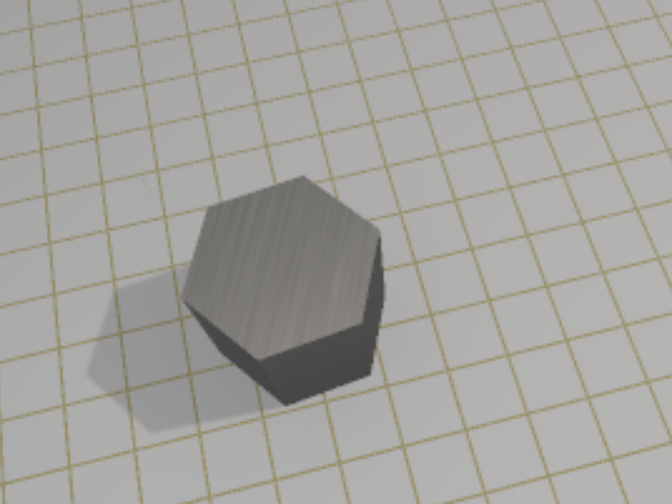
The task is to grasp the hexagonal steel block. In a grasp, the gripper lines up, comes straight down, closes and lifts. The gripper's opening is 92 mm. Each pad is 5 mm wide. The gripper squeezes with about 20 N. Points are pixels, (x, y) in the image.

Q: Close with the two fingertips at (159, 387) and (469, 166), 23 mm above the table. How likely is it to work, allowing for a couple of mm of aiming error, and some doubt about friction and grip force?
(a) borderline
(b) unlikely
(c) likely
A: c
